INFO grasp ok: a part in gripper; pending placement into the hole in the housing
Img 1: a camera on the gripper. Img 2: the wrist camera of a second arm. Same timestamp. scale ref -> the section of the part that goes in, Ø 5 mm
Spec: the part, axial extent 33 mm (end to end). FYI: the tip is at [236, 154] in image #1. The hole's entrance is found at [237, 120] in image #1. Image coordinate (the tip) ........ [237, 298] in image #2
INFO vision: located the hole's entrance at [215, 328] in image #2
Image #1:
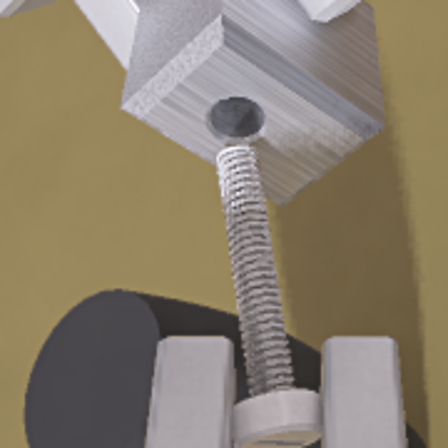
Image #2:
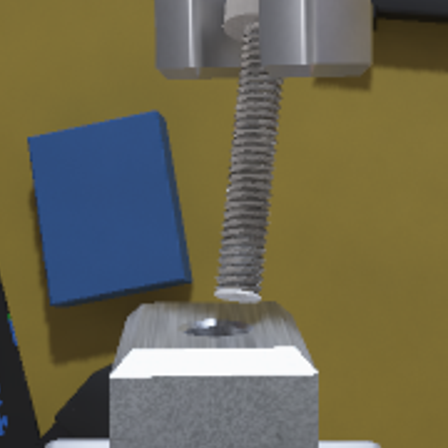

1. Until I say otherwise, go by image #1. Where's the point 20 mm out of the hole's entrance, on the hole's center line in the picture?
[229, 250]

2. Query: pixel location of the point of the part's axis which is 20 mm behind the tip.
[261, 316]

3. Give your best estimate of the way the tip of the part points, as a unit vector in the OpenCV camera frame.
[-0.19, -0.82, 0.53]

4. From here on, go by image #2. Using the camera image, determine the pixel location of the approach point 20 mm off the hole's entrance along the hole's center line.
[215, 128]

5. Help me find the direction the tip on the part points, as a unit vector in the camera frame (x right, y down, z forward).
[-0.10, 0.95, -0.28]

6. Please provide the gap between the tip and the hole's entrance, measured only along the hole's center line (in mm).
2.6

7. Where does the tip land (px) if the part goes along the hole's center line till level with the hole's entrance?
[237, 323]

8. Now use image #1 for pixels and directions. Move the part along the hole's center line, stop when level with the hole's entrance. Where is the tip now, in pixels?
[237, 139]

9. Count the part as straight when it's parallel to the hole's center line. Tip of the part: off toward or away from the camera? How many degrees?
Toward, 17.5°

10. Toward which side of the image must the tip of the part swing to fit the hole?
Right

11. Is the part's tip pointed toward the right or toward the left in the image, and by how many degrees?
Toward the left, 10.7°

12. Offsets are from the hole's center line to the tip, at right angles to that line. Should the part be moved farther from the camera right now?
No

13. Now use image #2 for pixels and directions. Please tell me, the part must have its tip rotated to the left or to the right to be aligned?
To the right.

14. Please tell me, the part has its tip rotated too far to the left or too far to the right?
Too far to the left.
